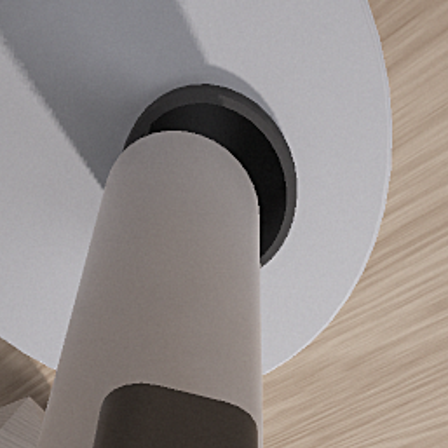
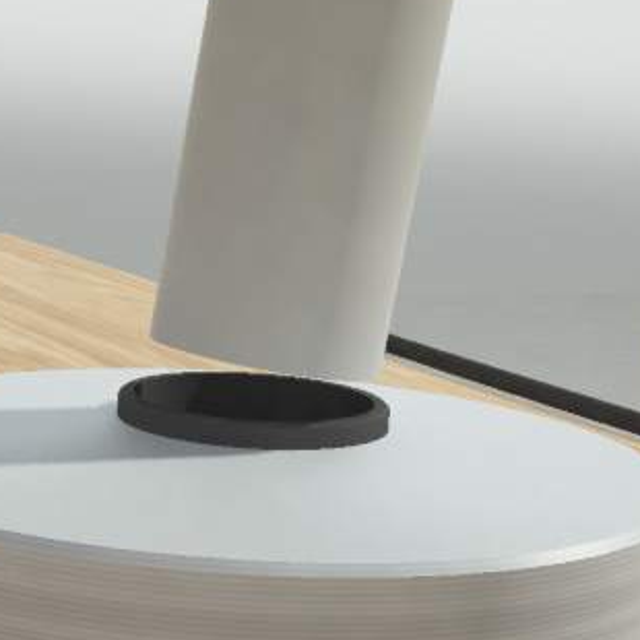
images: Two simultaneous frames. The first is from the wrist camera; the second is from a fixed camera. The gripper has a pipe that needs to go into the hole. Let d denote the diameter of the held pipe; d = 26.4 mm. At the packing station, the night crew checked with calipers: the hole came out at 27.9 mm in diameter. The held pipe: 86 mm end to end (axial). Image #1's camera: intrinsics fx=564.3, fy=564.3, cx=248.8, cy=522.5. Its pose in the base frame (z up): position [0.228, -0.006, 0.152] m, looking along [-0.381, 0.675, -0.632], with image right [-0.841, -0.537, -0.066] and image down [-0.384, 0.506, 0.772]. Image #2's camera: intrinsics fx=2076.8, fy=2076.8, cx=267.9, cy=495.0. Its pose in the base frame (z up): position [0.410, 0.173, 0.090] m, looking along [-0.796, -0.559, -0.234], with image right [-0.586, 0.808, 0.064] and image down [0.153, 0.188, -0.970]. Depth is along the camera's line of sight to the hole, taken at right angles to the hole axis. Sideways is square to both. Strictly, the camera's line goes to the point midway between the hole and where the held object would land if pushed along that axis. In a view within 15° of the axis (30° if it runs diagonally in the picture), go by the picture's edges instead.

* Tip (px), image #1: x=182, y=216
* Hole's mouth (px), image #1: x=207, y=198
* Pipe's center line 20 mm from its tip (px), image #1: x=174, y=288
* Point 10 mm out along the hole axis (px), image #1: x=200, y=223
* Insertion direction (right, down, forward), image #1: [0.07, -0.77, 0.63]
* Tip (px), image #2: x=264, y=356
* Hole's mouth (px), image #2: x=254, y=396
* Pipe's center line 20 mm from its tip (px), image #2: x=297, y=180
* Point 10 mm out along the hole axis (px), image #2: x=260, y=310
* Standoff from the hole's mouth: 5.3 mm
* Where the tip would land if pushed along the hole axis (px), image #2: x=261, y=402
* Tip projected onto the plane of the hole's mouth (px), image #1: x=186, y=204
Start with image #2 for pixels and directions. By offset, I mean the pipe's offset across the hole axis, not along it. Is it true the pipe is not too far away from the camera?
Yes
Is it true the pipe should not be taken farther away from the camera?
No
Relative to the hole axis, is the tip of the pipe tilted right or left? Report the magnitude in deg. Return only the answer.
7° left
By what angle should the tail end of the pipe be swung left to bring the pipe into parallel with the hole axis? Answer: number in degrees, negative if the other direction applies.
+7
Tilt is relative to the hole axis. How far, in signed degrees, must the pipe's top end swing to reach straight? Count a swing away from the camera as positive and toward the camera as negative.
-3°
